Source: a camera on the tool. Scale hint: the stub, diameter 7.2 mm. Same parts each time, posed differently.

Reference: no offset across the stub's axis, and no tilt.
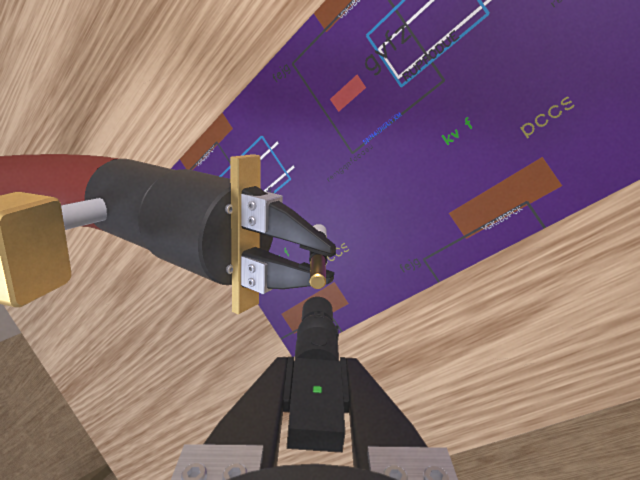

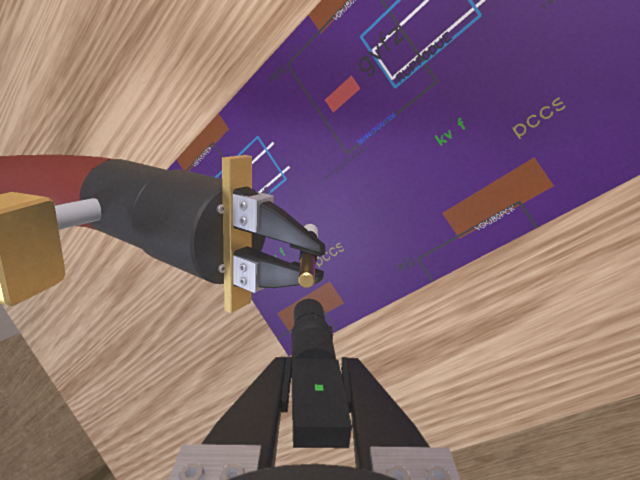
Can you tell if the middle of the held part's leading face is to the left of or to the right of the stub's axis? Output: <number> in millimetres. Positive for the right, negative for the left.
1.6

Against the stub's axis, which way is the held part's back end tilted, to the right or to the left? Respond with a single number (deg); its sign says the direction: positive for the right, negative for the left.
4.6
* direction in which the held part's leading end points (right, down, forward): [-0.08, -0.32, 0.94]

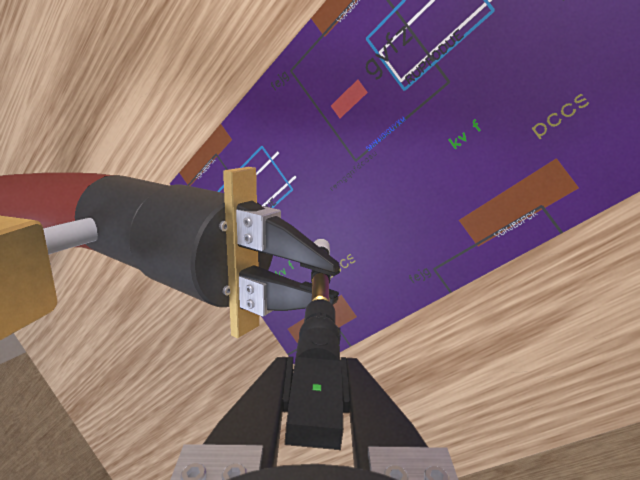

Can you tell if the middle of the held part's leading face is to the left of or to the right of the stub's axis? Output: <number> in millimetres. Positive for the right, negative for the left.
0.0

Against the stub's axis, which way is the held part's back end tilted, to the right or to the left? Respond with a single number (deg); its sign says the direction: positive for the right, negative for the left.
-1.1
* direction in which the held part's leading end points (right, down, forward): [0.03, -0.32, 0.95]

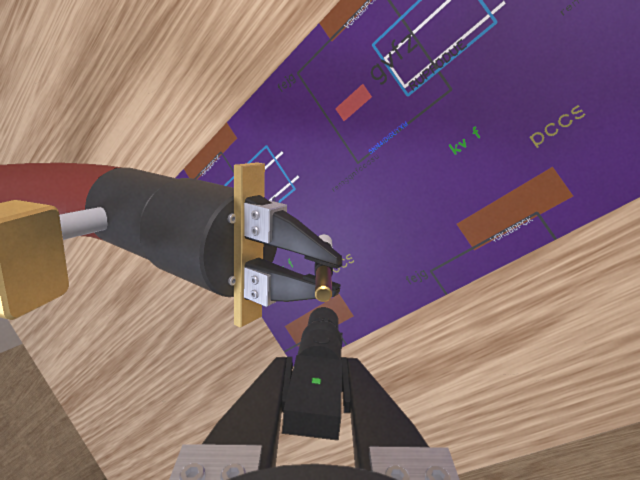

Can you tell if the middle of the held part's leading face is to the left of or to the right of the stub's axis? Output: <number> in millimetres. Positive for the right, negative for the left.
0.1

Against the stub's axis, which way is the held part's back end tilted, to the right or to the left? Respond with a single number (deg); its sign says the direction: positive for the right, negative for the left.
-2.6
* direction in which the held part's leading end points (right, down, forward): [0.06, -0.21, 0.98]

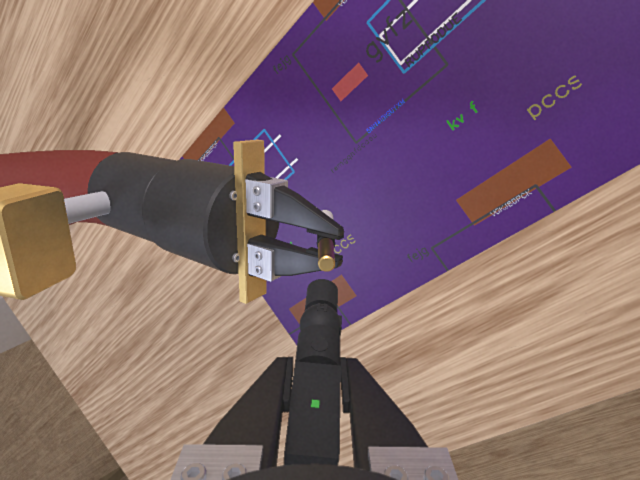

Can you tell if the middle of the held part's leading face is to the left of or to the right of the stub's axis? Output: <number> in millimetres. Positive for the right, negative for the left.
-1.8

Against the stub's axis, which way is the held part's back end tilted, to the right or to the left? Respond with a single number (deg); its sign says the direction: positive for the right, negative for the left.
-3.3
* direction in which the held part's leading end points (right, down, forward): [0.05, -0.60, 0.80]

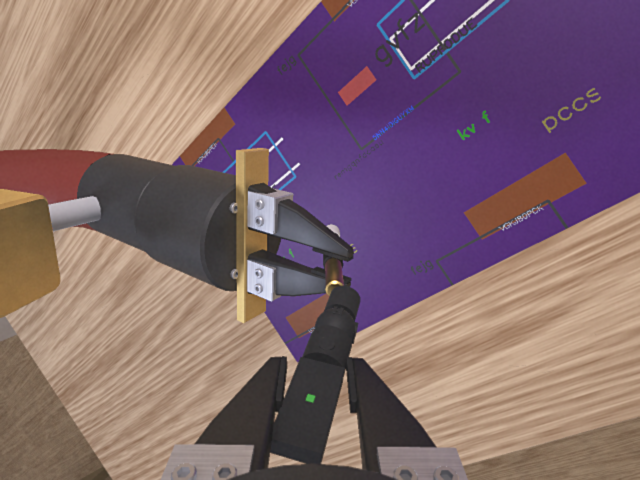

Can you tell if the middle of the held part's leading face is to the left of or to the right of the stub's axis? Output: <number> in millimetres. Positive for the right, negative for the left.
3.7

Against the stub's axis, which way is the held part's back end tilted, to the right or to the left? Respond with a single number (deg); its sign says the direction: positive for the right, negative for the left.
-15.8
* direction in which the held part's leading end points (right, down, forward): [0.26, -0.51, 0.82]
